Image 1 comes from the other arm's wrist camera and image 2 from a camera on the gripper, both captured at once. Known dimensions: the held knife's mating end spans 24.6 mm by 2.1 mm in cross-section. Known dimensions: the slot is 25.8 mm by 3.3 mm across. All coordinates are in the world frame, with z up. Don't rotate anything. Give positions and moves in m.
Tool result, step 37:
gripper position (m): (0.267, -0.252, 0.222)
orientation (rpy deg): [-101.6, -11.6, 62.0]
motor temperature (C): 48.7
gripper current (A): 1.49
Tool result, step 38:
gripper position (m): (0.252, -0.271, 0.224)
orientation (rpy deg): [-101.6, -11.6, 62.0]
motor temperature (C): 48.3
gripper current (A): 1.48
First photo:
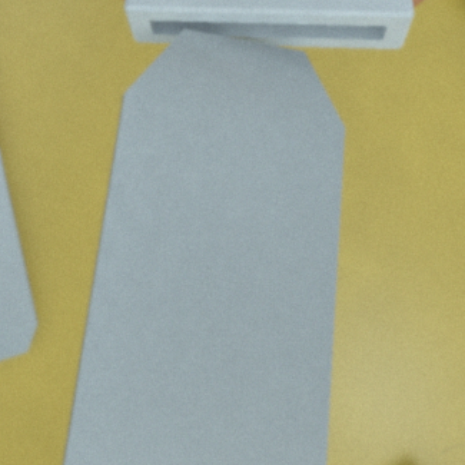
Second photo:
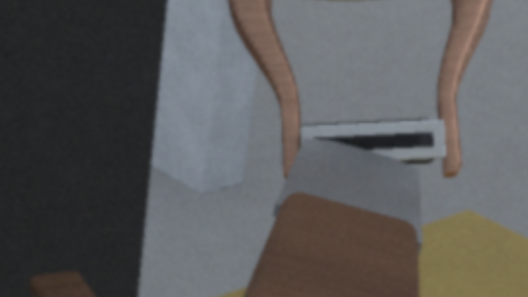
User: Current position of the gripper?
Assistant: (0.252, -0.271, 0.224)
